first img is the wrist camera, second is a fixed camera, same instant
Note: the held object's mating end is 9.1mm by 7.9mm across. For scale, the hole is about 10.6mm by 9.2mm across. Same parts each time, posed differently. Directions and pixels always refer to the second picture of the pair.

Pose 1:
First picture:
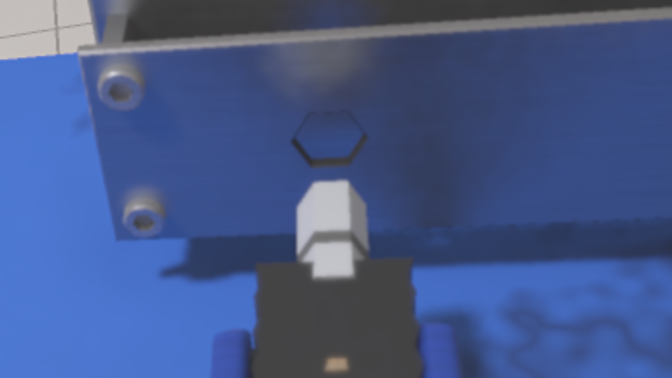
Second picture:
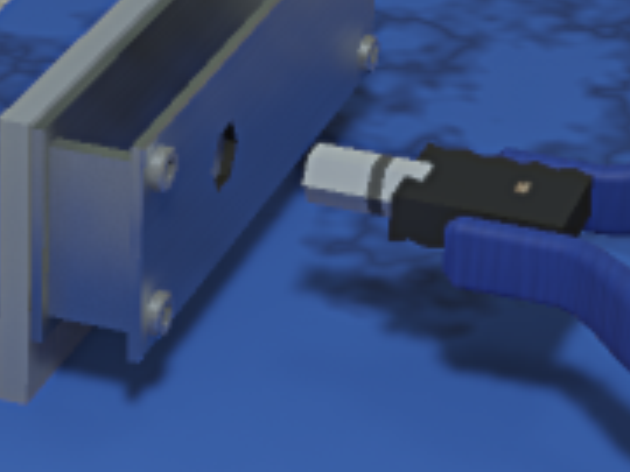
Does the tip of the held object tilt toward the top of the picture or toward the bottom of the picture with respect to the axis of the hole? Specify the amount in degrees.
0°
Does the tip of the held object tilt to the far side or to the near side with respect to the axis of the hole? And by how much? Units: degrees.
0°
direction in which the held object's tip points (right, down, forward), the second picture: [-0.95, -0.12, 0.30]

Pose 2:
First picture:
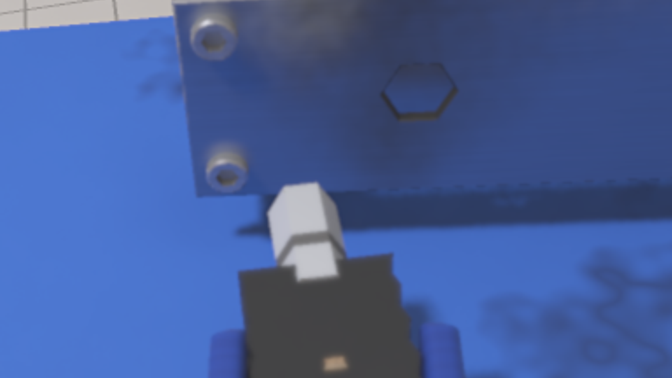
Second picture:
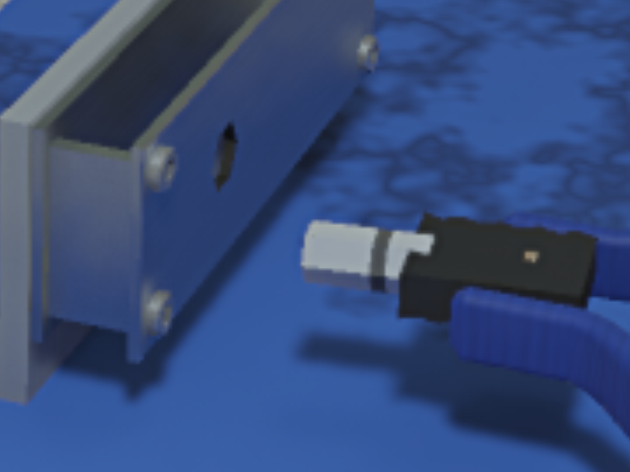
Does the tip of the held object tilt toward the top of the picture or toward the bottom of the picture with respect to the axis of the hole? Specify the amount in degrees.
down, 4°
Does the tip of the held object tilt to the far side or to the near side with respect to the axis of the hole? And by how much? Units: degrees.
near side, 6°
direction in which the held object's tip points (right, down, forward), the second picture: [-0.98, -0.08, 0.19]
